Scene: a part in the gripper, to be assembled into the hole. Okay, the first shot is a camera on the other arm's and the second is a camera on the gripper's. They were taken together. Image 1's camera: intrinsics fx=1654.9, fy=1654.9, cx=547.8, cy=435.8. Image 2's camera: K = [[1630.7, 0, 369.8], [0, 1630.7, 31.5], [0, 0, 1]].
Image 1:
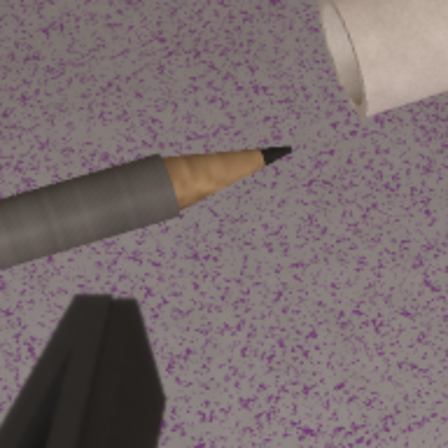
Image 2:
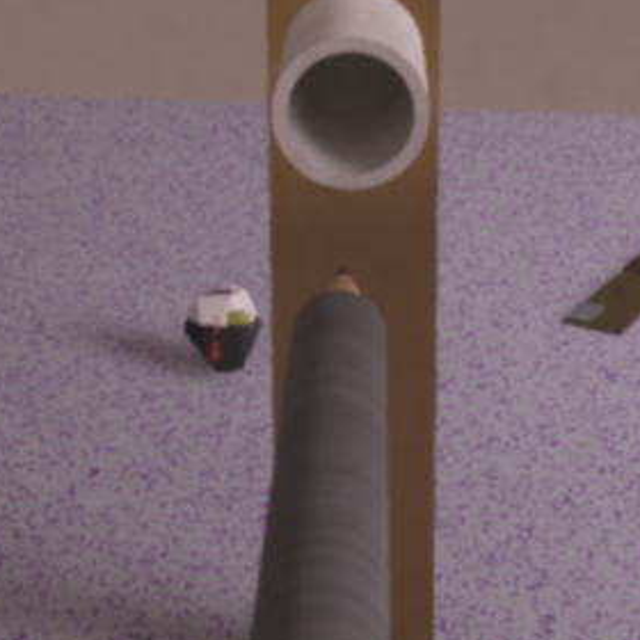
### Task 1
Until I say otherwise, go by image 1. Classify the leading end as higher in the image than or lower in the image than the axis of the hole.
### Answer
lower
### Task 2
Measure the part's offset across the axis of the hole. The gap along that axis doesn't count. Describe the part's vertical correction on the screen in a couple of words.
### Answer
Move it up
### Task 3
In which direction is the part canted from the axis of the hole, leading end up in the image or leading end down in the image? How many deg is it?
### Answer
2° down
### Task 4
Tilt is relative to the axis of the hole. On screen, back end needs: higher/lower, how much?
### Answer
Lower, 2°
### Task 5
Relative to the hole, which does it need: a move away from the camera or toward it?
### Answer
toward
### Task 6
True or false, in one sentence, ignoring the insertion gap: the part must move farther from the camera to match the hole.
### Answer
False, it must not move farther from the camera.
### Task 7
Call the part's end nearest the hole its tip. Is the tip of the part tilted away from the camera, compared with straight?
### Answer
Yes
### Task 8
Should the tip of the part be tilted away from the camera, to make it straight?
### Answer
No
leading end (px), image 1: (291, 148)
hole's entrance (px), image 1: (342, 54)
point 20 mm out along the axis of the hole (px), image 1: (232, 89)
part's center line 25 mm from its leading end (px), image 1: (157, 188)
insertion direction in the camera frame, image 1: [0.91, -0.35, 0.24]
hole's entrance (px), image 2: (350, 113)
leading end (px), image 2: (342, 272)
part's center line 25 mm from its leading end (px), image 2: (338, 340)
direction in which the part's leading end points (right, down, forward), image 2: [0.00, -0.19, 0.98]
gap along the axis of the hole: 1.15 cm
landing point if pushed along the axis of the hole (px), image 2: (343, 242)
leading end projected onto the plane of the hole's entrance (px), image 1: (350, 129)
